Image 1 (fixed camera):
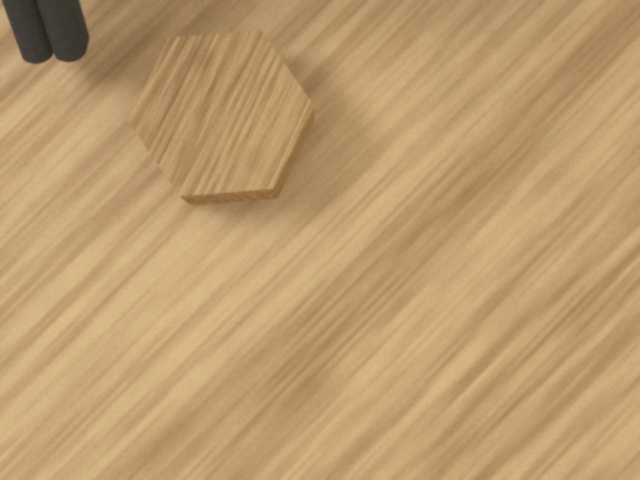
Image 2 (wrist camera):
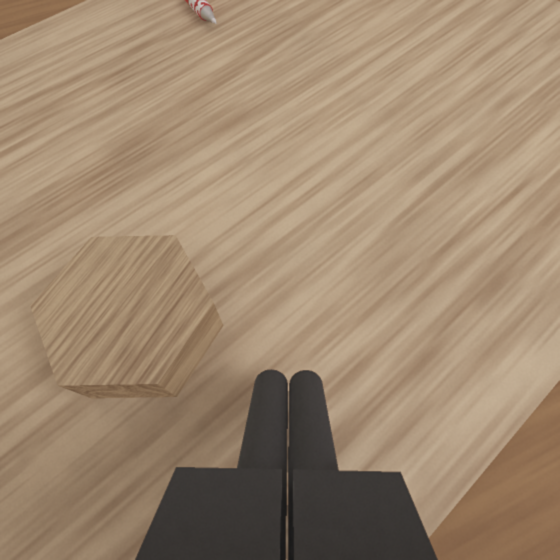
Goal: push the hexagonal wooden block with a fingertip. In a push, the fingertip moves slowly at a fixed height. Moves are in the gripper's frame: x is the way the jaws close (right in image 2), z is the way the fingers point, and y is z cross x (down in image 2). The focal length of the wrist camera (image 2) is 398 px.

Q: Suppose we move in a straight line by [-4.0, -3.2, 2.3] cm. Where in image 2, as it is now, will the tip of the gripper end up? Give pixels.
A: [185, 288]

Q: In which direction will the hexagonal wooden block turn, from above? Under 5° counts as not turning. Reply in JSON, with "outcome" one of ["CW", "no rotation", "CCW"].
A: {"outcome": "CCW"}

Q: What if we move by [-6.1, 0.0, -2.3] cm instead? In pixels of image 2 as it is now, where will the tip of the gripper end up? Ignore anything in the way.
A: [78, 427]

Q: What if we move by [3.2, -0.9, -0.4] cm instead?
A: [385, 374]

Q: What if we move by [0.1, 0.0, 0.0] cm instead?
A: [291, 394]

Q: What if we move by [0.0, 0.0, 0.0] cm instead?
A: [288, 394]

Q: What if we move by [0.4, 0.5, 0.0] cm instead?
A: [299, 408]
